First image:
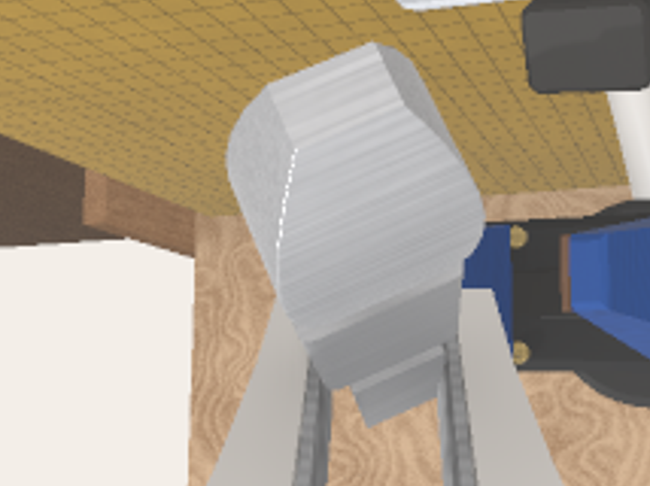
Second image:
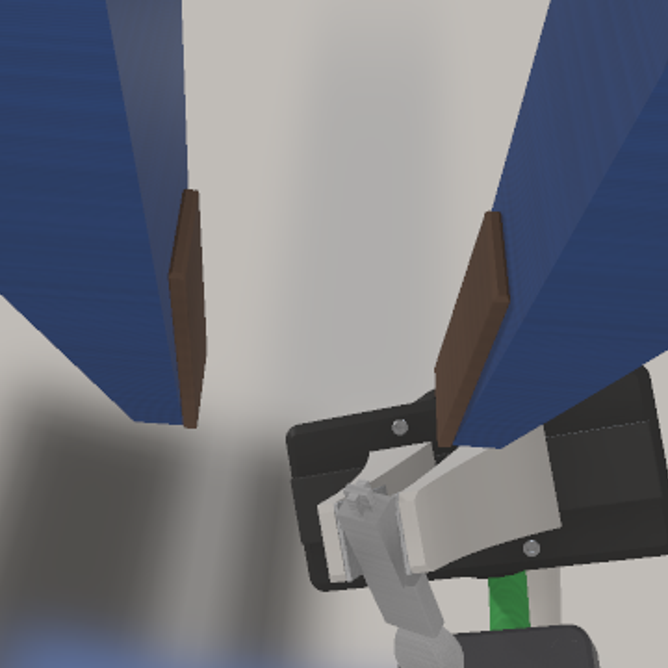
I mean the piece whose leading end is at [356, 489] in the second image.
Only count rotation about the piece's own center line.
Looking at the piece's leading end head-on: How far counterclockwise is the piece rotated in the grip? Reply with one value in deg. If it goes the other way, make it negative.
-24
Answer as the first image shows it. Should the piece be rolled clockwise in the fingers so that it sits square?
Yes
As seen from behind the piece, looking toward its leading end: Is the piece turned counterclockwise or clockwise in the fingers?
Counterclockwise
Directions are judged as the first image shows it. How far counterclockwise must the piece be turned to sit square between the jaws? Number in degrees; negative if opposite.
-24
